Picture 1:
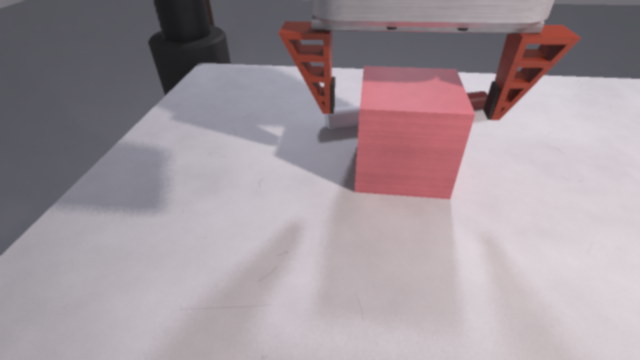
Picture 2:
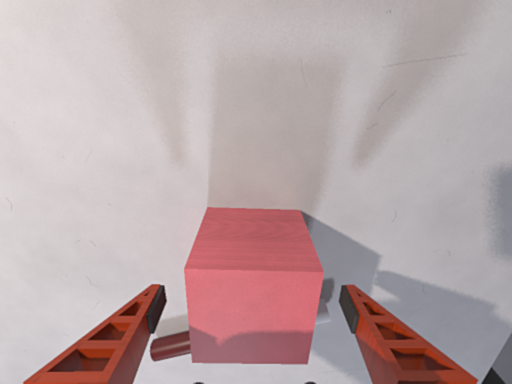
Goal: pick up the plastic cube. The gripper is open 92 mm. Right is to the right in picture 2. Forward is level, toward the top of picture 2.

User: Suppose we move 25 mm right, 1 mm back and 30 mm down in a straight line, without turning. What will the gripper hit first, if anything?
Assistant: The plastic cube
